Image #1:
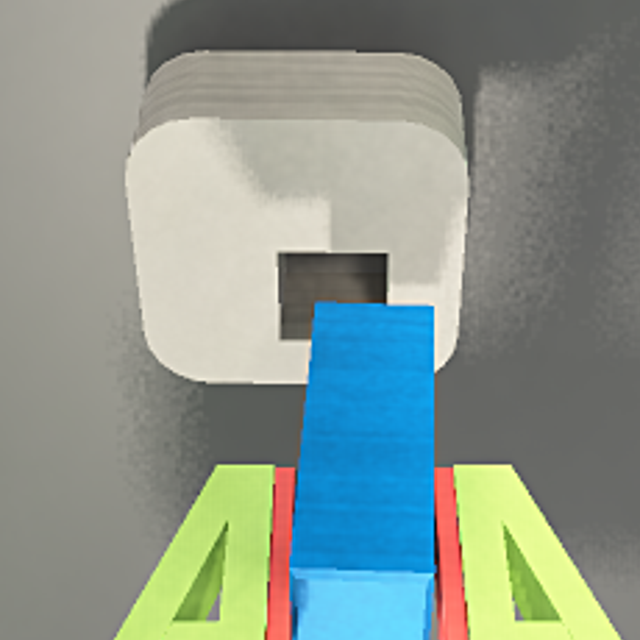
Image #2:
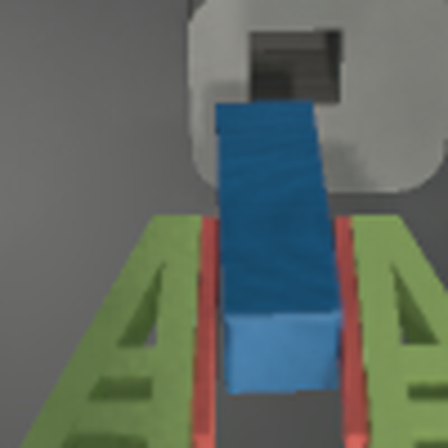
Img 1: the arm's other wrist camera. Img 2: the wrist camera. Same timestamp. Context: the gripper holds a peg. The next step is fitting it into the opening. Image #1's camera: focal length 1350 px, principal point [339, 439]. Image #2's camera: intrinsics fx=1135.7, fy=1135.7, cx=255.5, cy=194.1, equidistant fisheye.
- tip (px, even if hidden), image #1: [373, 345]
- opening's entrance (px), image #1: [333, 298]
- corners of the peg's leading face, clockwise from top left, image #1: [322, 303], [427, 306], [423, 385], [323, 382]
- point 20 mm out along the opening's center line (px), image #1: [327, 447]
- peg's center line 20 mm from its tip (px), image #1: [365, 516]
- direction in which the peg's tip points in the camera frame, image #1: [0.05, -0.69, 0.72]
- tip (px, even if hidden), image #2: [263, 136]
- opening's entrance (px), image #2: [295, 68]
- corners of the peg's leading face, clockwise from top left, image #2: [220, 103], [307, 101], [304, 168], [222, 170]
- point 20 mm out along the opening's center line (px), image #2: [305, 191]
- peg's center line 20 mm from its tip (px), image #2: [275, 273]
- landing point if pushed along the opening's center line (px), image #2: [261, 83]
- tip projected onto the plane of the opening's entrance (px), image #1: [373, 281]
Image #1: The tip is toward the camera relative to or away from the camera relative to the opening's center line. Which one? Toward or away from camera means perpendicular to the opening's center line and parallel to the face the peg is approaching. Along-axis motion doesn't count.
toward
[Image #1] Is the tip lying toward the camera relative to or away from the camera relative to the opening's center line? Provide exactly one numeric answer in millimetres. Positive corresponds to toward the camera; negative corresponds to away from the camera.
2.0
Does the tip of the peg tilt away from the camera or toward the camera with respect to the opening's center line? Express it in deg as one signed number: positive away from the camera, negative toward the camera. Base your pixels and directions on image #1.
-1
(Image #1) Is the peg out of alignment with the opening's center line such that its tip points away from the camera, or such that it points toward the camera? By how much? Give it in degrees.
1 degree toward
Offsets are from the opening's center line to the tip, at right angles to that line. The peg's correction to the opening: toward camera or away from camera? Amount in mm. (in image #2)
Toward camera, 1.7 mm.
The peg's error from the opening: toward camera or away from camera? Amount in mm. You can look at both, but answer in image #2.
Away from camera, 1.7 mm.
